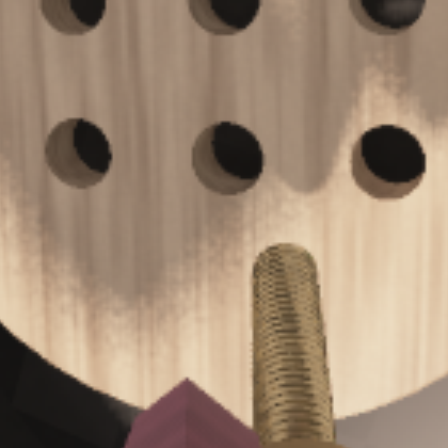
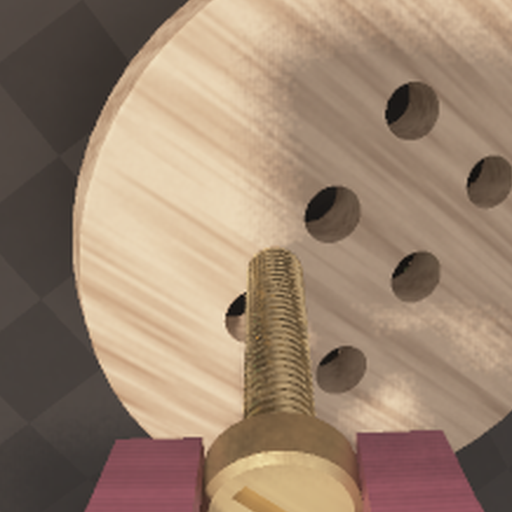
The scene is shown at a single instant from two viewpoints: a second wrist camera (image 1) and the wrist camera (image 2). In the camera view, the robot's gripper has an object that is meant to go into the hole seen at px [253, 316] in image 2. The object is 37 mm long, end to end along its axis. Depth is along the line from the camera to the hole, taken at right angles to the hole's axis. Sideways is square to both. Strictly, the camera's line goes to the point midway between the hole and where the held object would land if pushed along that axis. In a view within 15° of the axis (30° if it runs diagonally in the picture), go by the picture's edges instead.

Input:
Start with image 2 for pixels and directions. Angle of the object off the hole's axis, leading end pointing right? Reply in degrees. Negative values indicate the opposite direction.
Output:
17

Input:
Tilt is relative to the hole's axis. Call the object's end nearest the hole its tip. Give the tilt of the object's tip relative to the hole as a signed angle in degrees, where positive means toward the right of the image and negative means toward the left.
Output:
+17°

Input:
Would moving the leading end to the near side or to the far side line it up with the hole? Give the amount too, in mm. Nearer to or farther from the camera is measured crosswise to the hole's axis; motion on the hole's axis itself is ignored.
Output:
9.9 mm to the far side

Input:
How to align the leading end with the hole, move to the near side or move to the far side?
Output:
Far side

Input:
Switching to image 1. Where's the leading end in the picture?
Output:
[284, 270]

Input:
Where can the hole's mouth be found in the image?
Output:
[387, 163]

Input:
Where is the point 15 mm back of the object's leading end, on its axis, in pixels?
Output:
[290, 362]

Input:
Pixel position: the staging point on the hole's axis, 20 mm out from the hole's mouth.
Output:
[356, 214]

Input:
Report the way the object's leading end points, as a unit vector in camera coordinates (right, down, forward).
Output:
[0.09, -0.27, 0.96]

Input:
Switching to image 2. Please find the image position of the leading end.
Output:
[274, 270]

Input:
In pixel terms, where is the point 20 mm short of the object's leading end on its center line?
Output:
[278, 378]

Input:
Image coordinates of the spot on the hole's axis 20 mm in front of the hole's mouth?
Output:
[312, 402]

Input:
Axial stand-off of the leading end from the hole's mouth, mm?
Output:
10.6 mm

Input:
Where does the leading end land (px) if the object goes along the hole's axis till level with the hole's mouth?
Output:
[244, 234]

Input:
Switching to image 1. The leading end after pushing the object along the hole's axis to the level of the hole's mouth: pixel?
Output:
[307, 239]

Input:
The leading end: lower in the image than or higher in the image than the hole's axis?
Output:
Lower

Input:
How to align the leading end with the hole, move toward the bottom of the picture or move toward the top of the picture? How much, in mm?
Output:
8.1 mm up
